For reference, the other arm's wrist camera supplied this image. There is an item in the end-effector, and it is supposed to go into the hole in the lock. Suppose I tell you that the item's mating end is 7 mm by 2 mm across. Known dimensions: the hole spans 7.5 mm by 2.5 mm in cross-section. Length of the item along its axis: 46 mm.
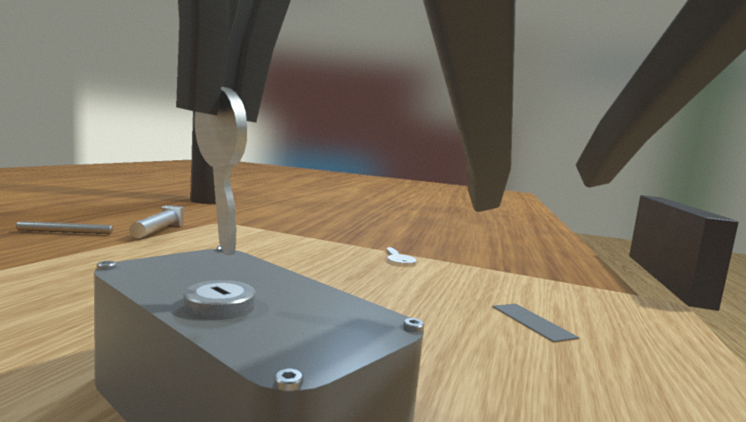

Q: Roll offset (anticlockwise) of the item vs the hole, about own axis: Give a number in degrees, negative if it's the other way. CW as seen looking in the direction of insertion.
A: -1
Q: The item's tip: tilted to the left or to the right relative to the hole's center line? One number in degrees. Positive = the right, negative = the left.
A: +6
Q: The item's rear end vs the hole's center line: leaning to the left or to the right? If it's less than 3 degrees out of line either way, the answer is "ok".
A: Left
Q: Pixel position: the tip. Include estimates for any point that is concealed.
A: (229, 254)
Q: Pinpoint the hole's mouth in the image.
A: (220, 290)
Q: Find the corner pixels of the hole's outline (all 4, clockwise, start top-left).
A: (209, 287), (217, 286), (231, 293), (223, 295)
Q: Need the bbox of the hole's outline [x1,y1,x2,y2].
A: [209, 286, 231, 295]
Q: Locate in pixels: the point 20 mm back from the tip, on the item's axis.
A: (224, 184)
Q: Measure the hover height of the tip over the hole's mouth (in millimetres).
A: 11 mm
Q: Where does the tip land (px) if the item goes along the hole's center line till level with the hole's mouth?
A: (228, 291)
